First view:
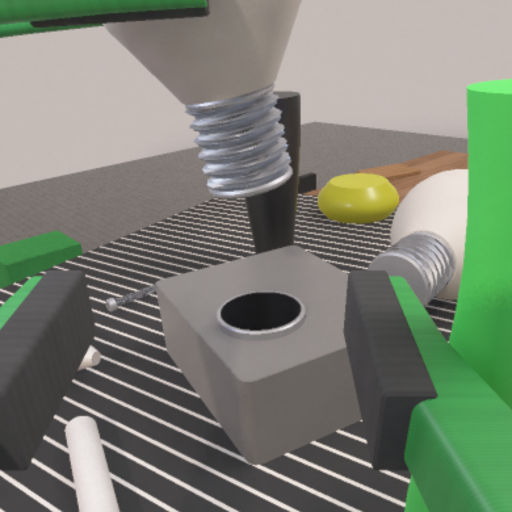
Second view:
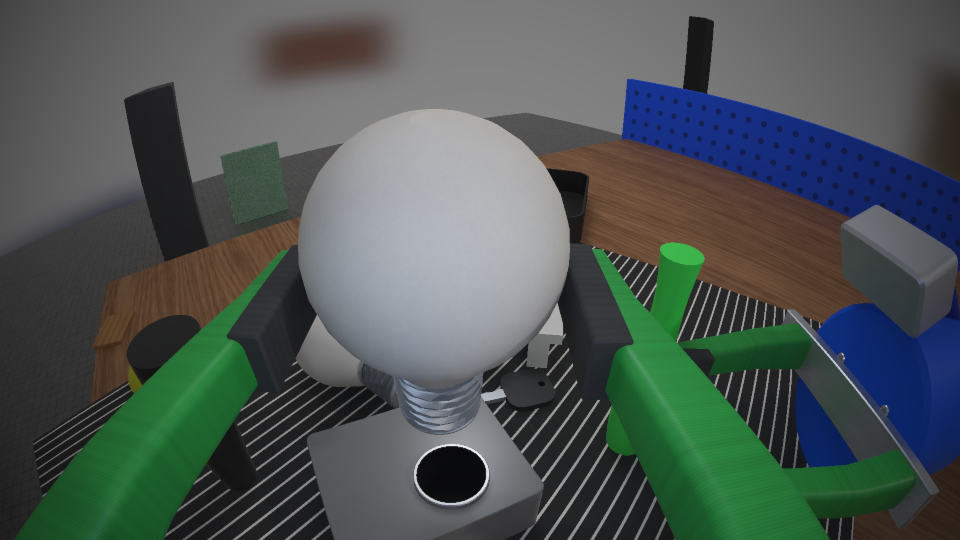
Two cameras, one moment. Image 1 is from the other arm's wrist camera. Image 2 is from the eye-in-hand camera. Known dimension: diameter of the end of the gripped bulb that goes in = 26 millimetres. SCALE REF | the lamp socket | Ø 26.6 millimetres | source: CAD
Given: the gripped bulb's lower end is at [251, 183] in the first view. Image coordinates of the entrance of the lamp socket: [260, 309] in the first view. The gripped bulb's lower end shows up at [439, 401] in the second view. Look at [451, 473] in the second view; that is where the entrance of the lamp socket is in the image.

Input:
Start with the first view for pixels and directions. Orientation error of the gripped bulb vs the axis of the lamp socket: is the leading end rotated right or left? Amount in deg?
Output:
right, 9°
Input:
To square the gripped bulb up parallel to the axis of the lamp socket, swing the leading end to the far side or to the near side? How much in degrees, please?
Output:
near side, 2°
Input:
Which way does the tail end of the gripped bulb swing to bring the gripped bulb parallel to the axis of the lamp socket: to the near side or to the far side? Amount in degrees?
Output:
far side, 2°
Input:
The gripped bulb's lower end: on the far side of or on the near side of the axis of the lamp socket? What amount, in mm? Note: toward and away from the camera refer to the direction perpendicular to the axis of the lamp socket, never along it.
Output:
far side, 1.6 mm
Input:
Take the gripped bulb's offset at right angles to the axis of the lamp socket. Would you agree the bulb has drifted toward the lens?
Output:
No
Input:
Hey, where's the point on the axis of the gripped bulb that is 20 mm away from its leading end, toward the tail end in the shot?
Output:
[234, 113]
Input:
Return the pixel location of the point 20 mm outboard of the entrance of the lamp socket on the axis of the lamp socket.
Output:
[256, 253]
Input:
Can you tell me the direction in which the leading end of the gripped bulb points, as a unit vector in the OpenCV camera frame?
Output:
[0.21, 0.84, 0.50]
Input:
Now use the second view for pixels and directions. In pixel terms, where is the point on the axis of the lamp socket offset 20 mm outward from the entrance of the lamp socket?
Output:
[448, 442]
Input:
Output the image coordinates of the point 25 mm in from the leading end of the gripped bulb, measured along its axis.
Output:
[437, 350]
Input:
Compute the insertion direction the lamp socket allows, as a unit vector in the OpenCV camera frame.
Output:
[0.00, 0.86, 0.51]
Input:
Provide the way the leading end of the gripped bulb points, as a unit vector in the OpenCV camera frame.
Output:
[-0.04, 0.77, 0.64]
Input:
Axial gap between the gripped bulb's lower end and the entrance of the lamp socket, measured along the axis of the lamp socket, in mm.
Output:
41.5 mm
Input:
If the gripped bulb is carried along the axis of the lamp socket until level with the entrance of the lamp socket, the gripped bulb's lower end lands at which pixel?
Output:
[446, 472]
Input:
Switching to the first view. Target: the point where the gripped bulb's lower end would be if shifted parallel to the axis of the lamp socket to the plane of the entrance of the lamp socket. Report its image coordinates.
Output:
[260, 307]
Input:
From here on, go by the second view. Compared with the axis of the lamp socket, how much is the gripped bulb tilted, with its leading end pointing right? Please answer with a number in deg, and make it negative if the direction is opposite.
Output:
-1
